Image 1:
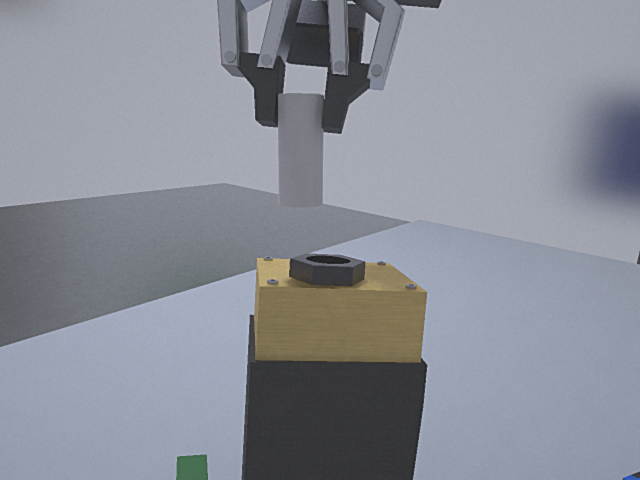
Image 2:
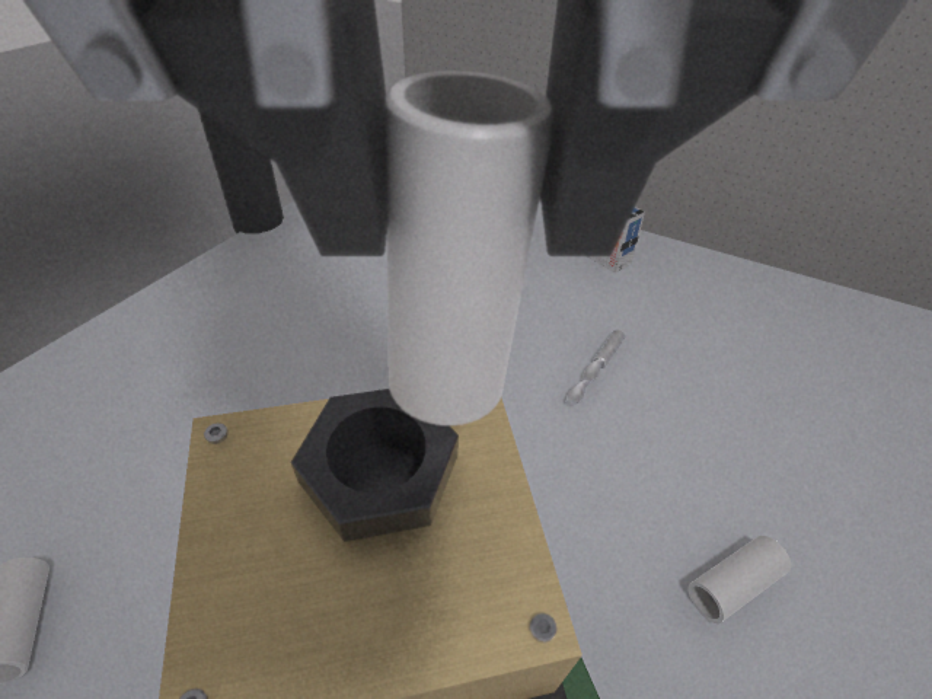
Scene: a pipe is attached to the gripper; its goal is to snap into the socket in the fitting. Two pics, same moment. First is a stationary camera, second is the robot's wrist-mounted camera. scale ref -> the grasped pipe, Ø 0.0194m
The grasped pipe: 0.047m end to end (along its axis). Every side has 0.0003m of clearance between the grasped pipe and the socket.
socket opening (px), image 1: [328, 259]
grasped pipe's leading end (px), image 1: [300, 203]
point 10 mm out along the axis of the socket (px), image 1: [329, 237]
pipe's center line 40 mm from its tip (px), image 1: [300, 110]
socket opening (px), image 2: [376, 447]
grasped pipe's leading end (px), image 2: [446, 380]
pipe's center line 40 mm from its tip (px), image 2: [466, 154]
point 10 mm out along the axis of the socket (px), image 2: [372, 419]
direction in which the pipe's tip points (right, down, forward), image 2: [-0.09, 0.73, 0.68]
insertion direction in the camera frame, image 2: [-0.04, 0.66, 0.75]
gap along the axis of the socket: 23.8 mm
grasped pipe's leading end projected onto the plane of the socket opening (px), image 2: [444, 453]
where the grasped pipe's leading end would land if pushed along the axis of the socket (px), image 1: [297, 256]
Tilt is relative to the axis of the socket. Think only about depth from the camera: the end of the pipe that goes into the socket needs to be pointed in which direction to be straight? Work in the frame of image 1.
Toward the camera
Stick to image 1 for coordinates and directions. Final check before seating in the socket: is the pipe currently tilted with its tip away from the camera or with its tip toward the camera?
It is tilted with its tip 5° away from the camera.
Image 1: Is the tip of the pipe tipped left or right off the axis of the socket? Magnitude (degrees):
right, 3 deg
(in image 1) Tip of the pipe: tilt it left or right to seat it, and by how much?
Left by 3°
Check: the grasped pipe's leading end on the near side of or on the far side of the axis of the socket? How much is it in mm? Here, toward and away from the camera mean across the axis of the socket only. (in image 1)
far side, 2.3 mm
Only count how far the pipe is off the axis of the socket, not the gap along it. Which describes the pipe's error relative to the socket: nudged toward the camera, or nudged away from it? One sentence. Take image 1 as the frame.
It's nudged away from the camera.
